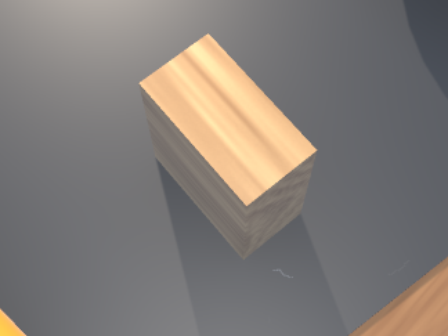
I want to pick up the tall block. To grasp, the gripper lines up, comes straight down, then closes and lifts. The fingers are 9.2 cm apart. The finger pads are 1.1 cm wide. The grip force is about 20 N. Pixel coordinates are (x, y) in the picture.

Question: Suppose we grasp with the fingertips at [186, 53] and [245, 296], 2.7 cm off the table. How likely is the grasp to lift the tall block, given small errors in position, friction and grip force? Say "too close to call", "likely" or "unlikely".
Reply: too close to call
